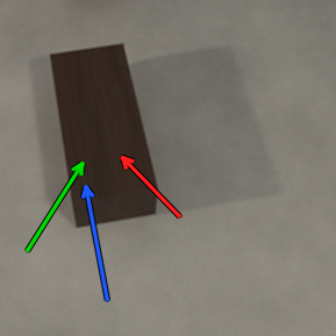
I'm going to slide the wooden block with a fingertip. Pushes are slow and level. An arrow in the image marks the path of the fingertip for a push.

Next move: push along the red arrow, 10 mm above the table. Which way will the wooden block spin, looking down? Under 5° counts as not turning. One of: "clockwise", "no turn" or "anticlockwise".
clockwise
